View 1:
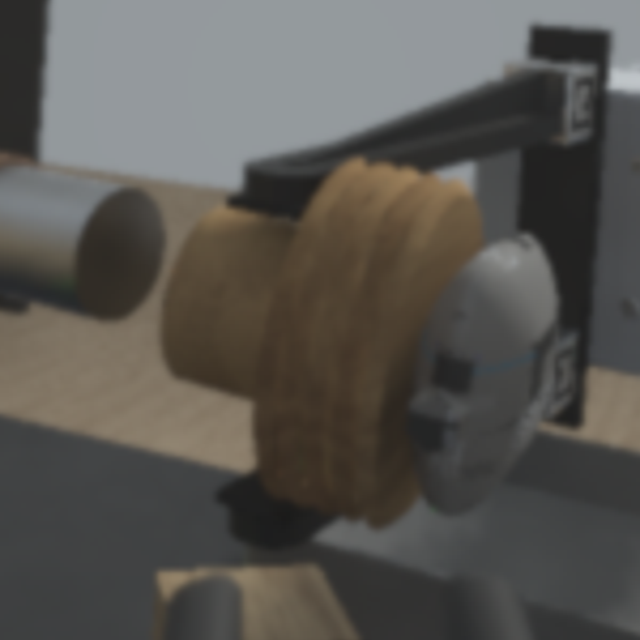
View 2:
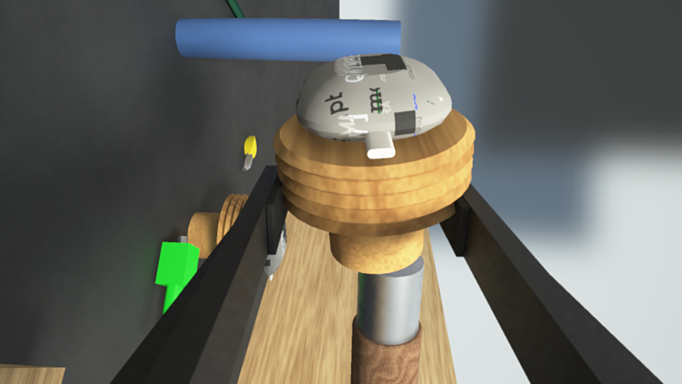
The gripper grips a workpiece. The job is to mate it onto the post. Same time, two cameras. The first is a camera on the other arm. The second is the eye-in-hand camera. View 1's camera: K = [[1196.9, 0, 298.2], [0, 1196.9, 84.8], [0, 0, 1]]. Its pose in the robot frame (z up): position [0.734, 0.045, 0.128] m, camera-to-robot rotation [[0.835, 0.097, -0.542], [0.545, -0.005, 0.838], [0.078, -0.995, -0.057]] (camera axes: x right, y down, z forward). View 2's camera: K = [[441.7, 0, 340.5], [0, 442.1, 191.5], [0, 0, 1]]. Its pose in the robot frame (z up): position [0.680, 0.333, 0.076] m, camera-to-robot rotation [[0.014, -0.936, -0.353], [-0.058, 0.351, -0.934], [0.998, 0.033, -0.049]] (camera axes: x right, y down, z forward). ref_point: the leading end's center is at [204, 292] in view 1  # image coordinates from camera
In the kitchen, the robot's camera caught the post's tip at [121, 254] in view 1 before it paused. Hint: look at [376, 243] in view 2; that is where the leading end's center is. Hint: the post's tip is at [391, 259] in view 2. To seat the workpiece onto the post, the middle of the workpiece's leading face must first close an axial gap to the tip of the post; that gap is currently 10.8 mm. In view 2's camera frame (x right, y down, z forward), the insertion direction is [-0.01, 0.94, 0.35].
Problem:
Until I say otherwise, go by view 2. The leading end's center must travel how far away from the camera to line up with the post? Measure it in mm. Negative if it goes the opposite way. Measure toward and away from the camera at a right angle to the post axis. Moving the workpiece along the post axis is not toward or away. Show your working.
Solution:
View 2: leading end at [376, 243], post at [391, 259]
View 1: leading end at [204, 292], post at [121, 254]
Let g be the gap along the axis, d the offset away from view 2's camera, and s the offset to the right in view 2
s ≈ -5.2 mm
In view 2 it looks 4.7 mm out along the axis: 0.87 g + 0.49 d + 0.01 s = 4.7
In view 1 it looks 15.0 mm out along the axis: 0.77 g - 0.62 d - 0.13 s = 15.0
Solving: g = 10.9 mm, d = -9.6 mm
=> 9.6
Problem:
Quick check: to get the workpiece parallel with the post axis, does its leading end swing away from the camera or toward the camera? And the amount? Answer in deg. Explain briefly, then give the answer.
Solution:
If it were straight, the workpiece would be seen about 63° from end-on
It's seen about 53° from end-on
Its tail end leans 63 - 53 = 10° toward the camera, so its leading end points away from the camera
=> toward, 10 degrees
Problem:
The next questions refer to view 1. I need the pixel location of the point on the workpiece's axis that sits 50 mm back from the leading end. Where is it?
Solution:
[492, 369]
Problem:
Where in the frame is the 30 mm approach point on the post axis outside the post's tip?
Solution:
[269, 288]
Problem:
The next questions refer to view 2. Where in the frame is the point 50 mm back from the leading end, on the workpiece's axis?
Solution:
[370, 92]
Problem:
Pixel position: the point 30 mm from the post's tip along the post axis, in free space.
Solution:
[396, 178]
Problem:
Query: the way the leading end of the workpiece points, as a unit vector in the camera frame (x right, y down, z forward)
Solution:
[0.07, 0.86, 0.50]
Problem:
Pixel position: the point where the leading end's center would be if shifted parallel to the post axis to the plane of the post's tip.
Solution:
[374, 273]
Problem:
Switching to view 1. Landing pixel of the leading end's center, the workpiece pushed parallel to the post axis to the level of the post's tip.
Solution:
[155, 281]
